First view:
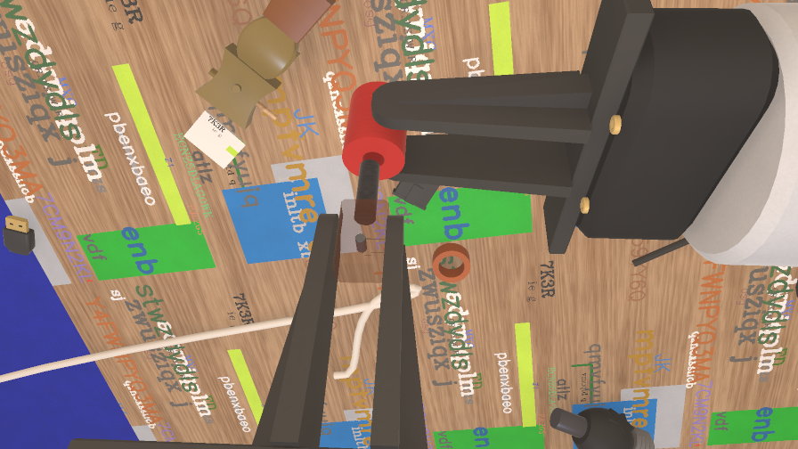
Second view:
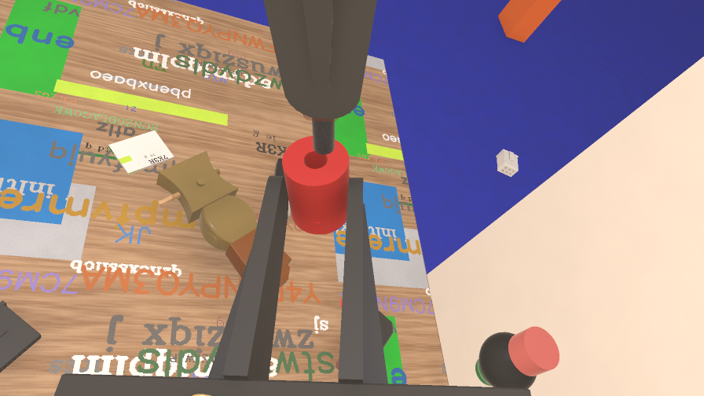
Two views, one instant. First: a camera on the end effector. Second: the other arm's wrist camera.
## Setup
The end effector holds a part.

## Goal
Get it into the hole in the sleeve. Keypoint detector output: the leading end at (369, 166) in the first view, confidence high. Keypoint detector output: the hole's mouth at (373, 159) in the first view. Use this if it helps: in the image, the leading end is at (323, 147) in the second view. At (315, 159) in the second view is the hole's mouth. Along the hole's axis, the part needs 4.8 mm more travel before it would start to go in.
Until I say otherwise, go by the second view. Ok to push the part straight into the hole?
No. Move the part 3 mm to the left. Then guide it straight in.

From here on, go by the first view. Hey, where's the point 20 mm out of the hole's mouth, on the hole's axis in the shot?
(367, 213)

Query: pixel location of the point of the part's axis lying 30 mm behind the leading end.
(361, 251)

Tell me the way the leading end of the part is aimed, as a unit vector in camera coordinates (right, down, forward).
[0.04, -0.78, 0.62]

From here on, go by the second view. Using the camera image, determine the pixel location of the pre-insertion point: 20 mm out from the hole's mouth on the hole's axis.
(310, 105)

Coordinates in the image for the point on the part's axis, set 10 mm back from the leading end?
(323, 120)

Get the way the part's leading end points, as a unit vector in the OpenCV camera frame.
[-0.03, 0.58, 0.81]

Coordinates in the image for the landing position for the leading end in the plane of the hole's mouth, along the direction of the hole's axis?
(324, 158)

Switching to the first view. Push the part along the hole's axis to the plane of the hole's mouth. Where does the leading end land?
(371, 153)

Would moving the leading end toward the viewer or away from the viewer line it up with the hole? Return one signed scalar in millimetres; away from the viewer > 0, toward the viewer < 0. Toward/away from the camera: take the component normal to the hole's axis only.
2
